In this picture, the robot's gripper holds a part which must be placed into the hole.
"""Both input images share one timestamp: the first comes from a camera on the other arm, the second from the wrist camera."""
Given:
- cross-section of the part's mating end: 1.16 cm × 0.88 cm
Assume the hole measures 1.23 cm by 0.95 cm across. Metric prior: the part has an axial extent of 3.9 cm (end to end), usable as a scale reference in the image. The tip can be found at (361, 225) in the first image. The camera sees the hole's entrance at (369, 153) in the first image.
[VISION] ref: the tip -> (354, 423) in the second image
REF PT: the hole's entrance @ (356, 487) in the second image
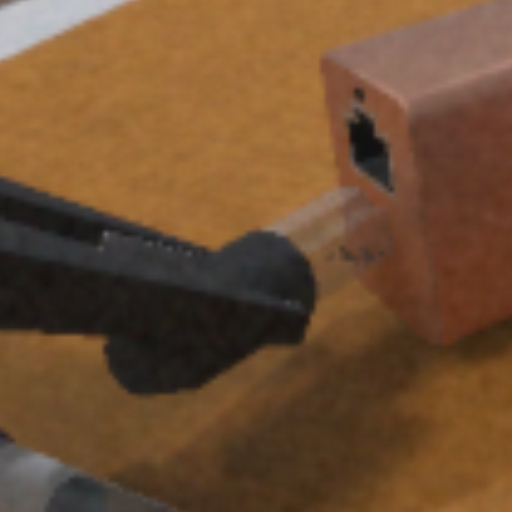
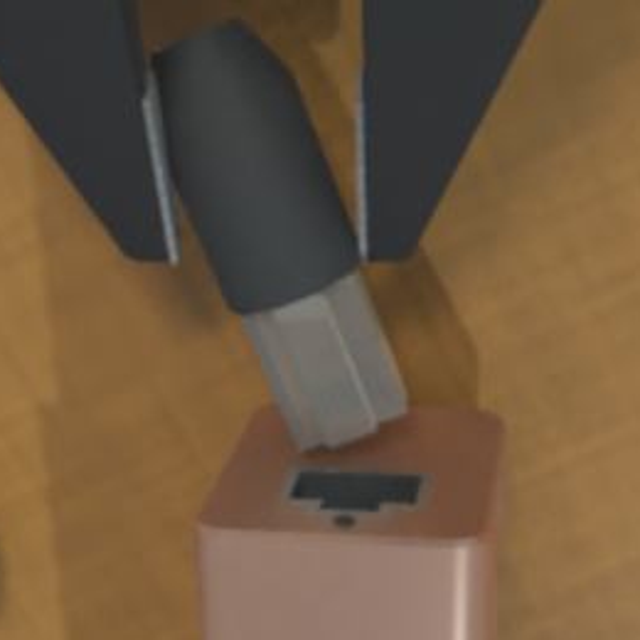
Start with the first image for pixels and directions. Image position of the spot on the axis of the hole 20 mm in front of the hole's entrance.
(229, 201)

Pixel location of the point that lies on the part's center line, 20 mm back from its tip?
(250, 291)

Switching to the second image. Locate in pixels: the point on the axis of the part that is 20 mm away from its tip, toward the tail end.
(277, 237)

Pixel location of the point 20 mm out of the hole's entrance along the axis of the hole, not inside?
(354, 283)

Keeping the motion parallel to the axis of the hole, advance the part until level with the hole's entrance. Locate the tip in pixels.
(355, 453)

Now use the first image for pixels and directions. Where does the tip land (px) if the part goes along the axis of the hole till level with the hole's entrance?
(383, 217)

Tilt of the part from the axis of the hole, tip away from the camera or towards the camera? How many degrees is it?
19° away

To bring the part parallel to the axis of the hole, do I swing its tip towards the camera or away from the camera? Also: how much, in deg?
19° towards

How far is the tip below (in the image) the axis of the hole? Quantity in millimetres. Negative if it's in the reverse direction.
9

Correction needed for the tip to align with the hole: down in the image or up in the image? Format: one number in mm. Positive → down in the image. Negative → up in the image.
-9

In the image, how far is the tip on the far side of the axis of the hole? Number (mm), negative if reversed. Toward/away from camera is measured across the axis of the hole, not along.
3
